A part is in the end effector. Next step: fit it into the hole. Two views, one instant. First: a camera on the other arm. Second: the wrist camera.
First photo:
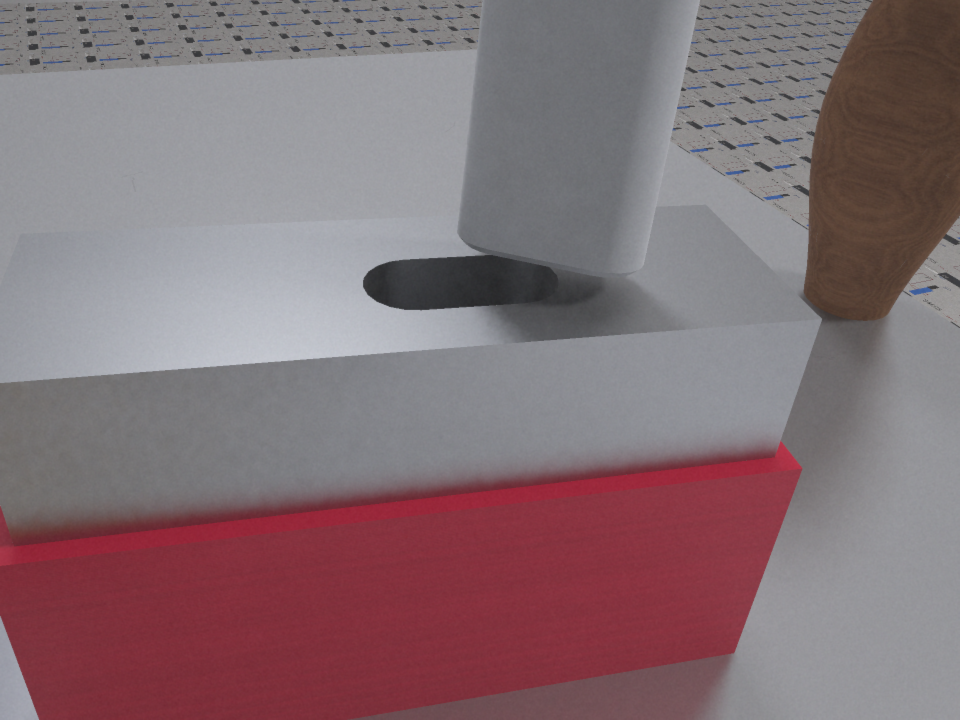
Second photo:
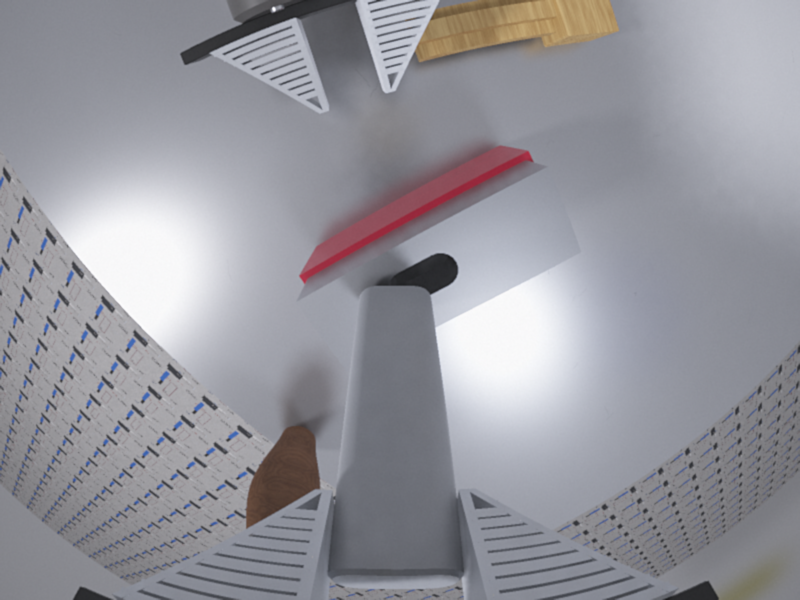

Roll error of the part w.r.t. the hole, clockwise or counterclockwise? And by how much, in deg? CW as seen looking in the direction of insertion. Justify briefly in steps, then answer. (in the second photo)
Across its tip, its midline runs from [362, 299] to [428, 299]
Matched to the hole, that would run from [367, 312] to [424, 285]
So it's rolled about 30° clockwise
=> Clockwise, 30°
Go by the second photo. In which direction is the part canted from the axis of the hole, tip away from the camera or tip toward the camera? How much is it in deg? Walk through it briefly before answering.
If it were straight, the part would be seen about 25° from end-on
It's seen about 34° from end-on
Its back end leans 34 - 25 = 9° away from the camera, so its tip points toward the camera
=> Toward, 9°
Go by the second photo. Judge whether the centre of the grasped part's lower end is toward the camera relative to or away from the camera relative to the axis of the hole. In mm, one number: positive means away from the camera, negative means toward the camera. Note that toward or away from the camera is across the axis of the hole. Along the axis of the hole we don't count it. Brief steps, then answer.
The second photo: tip at [395, 299], hole at [423, 279]
The first photo: tip at [548, 253], hole at [462, 280]
Let g be the gap along the axis, d the offset away from the second photo's camera, and s the offset to the right in the second photo
s ≈ -12.7 mm
In the second photo it looks 5.8 mm out along the axis: 0.38 g + 0.92 d + 0.09 s = 5.8
In the first photo it looks 5.3 mm out along the axis: 0.87 g + 0.49 d + 0.07 s = 5.3
Solving: g = 3.7 mm, d = 6.0 mm
=> 6.0
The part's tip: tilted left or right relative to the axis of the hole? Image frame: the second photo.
Right
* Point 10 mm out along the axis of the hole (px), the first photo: [466, 223]
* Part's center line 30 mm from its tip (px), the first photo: [579, 57]
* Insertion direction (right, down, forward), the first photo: [-0.07, 0.82, 0.57]
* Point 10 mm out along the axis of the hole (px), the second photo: [425, 288]
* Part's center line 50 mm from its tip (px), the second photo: [395, 387]
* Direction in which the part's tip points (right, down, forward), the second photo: [0.01, -0.54, 0.84]
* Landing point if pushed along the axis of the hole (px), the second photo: [395, 295]
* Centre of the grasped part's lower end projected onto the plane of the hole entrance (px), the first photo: [545, 273]
